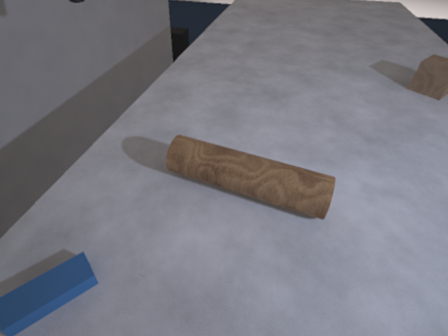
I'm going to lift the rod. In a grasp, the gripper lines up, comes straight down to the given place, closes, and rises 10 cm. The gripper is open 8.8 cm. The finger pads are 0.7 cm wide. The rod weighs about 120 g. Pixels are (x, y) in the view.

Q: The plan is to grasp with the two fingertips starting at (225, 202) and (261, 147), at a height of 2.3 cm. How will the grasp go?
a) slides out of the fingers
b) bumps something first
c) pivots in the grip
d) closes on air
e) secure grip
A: e
